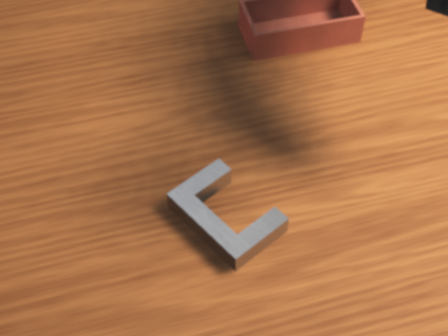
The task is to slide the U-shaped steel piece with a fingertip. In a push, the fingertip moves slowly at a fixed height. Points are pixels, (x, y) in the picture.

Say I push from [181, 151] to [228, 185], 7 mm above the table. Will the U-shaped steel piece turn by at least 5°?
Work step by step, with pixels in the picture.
In the picture, it goes mostly right.
The center of mass is at [220, 216].
The push's line passes above the center of mass.
Pushing right, above the center of mass, turns it clockwise.
Answer: Yes.
